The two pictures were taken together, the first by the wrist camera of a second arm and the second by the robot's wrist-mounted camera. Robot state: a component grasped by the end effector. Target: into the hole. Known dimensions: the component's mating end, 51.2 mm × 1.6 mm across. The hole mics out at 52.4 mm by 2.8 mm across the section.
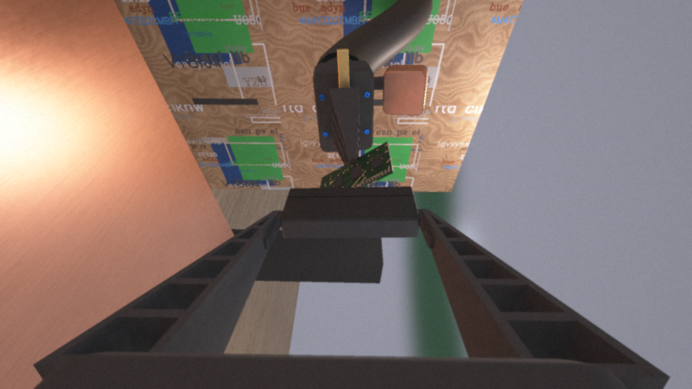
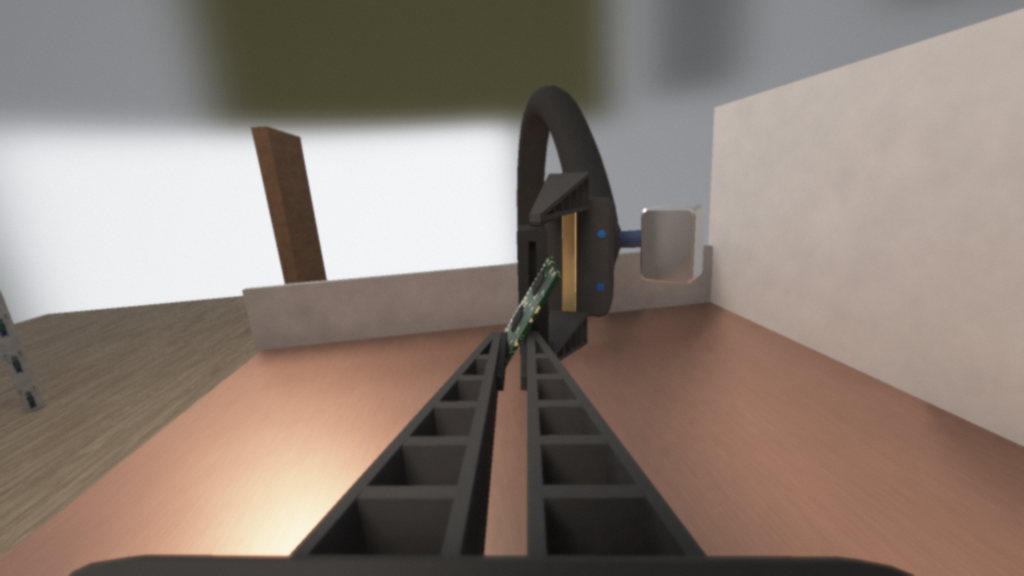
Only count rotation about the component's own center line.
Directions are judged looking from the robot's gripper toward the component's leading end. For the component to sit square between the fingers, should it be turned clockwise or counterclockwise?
counterclockwise
